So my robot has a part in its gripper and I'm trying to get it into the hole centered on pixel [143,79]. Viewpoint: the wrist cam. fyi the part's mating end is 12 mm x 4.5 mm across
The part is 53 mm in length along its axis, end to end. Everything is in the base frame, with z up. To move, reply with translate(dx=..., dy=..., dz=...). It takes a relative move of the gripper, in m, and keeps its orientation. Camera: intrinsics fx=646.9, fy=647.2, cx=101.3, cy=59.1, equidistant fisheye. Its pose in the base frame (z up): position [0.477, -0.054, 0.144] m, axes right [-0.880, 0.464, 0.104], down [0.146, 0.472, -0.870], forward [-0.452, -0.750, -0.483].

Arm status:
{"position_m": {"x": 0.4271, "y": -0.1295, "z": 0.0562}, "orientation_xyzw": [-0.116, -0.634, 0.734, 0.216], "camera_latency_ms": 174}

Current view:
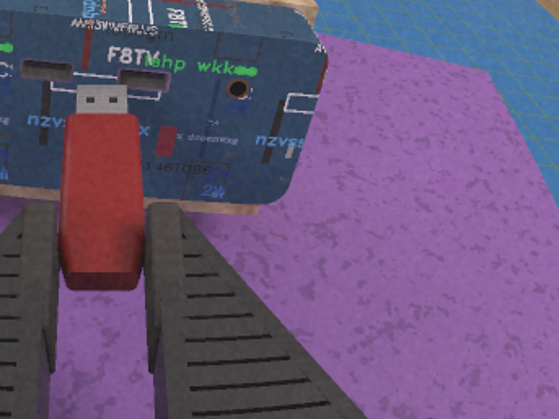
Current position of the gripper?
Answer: {"x": 0.4271, "y": -0.1295, "z": 0.0562}
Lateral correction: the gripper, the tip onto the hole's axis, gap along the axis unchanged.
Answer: translate(dx=-0.0094, dy=0.0051, dz=-0.0003)
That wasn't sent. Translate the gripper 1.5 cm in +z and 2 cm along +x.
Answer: translate(dx=0.0200, dy=0.0000, dz=0.0150)
